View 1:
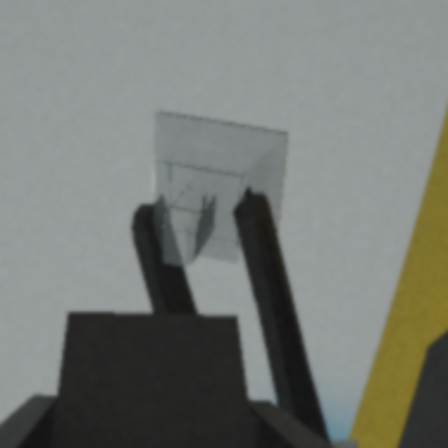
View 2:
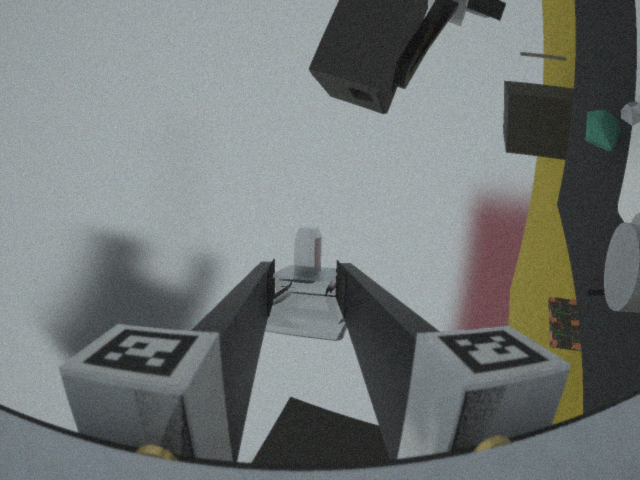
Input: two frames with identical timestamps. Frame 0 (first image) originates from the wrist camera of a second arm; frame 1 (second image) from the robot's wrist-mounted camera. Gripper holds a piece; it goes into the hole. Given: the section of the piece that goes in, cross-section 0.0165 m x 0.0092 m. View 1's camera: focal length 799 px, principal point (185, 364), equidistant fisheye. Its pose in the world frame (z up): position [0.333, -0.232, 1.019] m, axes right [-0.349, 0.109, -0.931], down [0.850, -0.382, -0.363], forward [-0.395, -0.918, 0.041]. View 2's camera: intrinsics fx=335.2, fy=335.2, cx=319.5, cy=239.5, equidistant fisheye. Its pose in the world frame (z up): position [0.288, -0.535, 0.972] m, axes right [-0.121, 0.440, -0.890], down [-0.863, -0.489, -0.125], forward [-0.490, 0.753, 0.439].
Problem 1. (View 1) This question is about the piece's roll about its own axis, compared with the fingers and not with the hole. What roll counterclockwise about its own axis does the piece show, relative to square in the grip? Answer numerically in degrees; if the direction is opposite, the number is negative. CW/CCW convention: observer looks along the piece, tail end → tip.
17

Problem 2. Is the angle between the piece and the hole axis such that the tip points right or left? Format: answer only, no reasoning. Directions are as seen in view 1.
left

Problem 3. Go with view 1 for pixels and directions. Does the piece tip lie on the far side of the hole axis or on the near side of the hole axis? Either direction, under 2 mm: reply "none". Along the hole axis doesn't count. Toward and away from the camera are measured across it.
far side

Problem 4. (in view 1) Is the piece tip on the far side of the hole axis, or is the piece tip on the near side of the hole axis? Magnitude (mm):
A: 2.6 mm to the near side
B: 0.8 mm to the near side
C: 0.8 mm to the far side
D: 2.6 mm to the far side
D

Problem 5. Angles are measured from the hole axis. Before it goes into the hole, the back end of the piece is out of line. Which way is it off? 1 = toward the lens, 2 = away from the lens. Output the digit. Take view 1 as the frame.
2

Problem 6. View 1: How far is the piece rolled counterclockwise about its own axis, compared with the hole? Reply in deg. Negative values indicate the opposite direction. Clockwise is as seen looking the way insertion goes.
-2

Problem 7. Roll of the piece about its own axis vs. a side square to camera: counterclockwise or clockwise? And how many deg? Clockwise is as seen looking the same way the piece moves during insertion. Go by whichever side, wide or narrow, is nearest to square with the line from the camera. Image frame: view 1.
clockwise, 28 degrees
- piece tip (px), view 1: (174, 246)
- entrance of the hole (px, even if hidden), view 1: (180, 399)
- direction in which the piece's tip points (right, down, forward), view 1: [-0.32, 0.59, -0.74]
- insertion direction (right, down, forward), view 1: [0.03, 0.65, -0.76]
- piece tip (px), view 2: (308, 227)
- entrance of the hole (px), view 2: (361, 96)
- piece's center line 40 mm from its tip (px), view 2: (307, 313)
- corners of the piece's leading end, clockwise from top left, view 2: (297, 228), (305, 226), (319, 226), (312, 228)
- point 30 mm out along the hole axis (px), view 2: (337, 157)
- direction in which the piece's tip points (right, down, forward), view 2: [0.03, -0.99, -0.11]
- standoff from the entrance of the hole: 63.8 mm
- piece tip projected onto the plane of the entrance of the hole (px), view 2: (361, 94)
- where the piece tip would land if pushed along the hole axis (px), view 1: (180, 408)

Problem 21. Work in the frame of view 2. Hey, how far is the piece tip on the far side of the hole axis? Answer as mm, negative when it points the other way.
-2.5
